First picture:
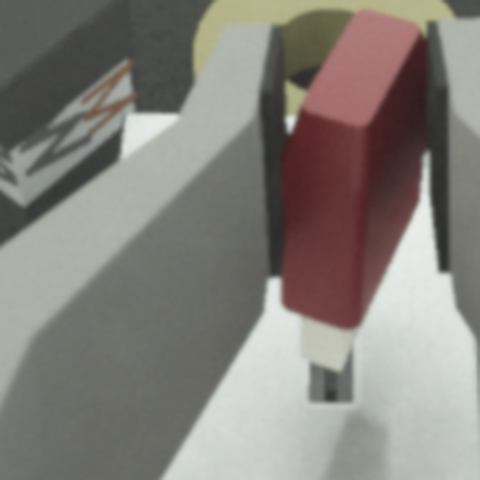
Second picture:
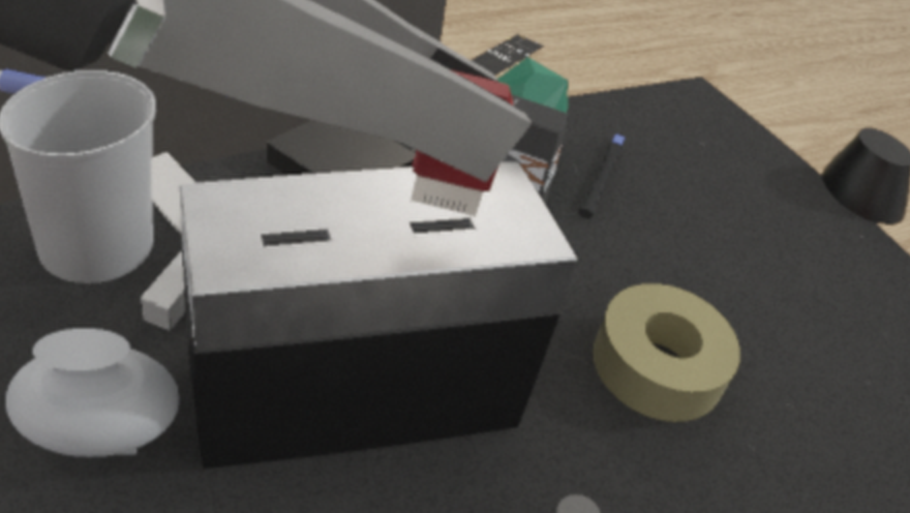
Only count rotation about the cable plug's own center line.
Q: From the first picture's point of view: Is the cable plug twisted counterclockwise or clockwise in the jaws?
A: clockwise
